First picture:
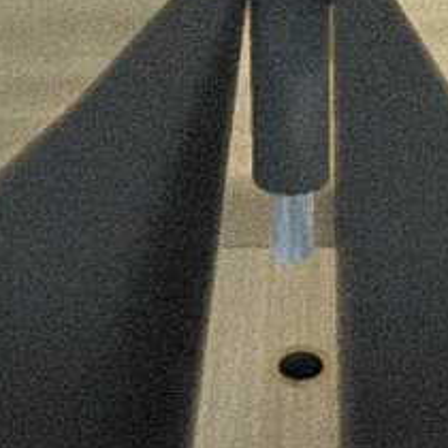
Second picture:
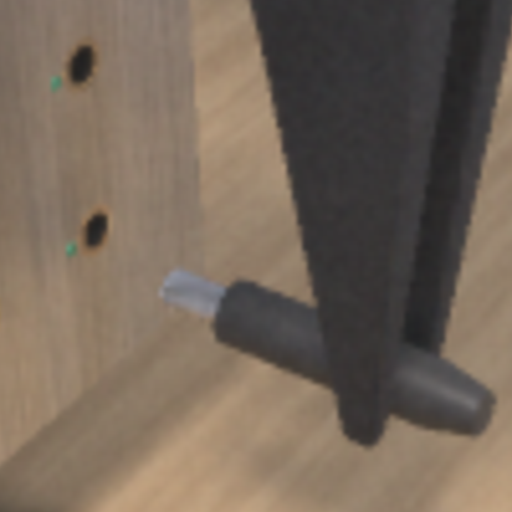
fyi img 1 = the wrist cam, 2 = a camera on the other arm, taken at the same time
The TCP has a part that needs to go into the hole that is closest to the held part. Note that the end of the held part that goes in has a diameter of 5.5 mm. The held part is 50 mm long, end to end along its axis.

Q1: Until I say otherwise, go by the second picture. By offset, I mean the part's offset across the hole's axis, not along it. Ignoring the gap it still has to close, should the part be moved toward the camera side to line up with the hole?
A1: Yes

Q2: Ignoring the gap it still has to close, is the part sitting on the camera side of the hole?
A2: No

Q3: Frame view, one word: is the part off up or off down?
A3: down

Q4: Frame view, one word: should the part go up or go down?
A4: up
